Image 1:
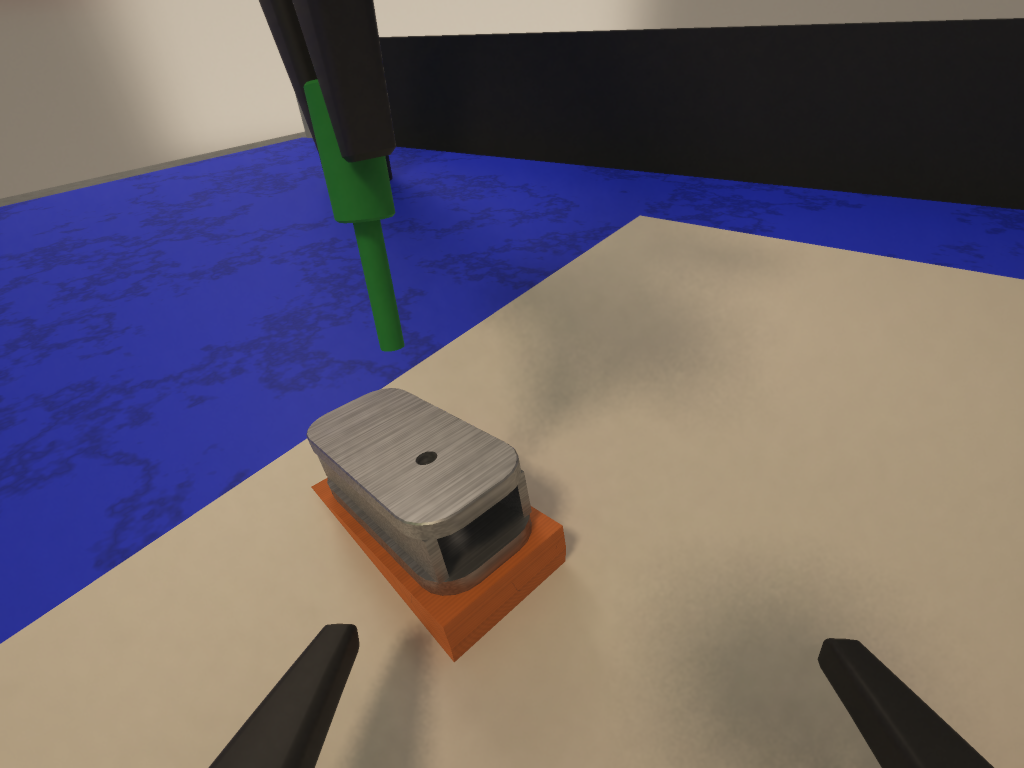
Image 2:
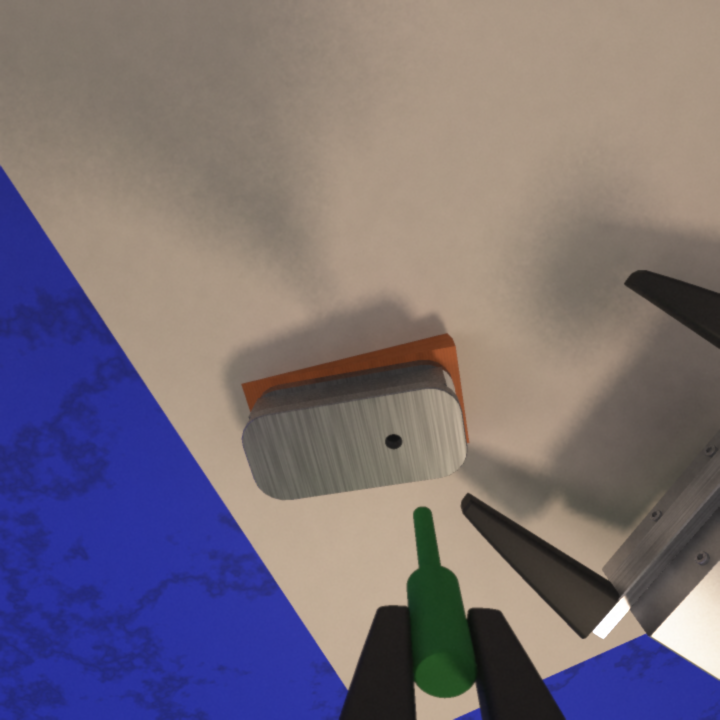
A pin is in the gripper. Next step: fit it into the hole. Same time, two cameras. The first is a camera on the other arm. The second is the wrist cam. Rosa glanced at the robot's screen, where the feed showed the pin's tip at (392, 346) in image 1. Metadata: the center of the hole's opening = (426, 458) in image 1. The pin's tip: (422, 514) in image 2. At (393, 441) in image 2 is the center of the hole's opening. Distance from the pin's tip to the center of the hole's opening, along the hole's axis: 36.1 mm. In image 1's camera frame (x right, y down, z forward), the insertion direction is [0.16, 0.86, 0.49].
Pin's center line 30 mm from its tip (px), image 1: (362, 204)
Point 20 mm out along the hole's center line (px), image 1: (406, 395)
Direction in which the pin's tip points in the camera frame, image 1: [0.08, 0.89, 0.45]
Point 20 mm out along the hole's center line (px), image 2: (395, 475)
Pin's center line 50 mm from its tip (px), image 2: (445, 673)
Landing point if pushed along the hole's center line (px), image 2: (414, 445)
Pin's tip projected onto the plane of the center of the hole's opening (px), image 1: (431, 472)
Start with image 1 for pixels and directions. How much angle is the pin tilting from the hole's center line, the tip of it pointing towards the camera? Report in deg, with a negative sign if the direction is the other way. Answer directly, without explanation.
1
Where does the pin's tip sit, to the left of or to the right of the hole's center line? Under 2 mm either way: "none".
none
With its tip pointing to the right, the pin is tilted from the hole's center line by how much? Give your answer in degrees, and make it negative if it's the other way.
-5
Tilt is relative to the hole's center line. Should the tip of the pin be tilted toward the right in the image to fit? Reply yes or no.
yes
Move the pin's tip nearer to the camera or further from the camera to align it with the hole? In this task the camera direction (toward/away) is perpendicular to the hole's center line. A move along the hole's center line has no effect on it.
Further
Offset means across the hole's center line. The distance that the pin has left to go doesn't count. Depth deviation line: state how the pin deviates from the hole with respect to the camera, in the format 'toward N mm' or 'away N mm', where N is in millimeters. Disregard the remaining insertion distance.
toward 7 mm
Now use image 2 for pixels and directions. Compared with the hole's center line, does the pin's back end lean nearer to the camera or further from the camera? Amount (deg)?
Nearer, 5°
